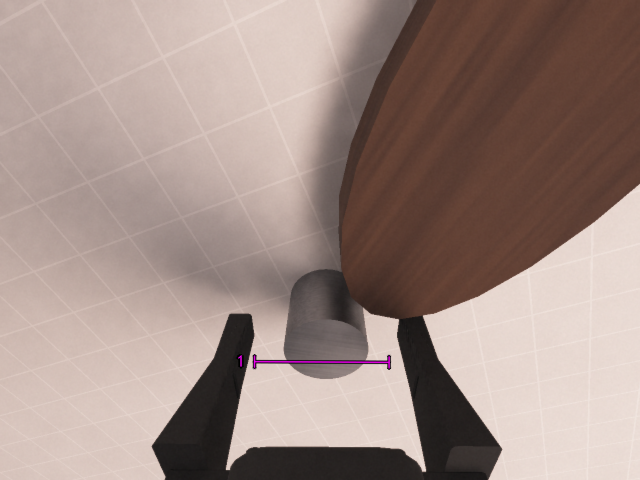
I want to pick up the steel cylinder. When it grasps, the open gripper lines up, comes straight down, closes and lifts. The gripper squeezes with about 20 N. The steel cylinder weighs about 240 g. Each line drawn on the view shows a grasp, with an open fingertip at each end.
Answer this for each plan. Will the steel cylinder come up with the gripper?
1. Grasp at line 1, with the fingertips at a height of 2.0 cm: No.
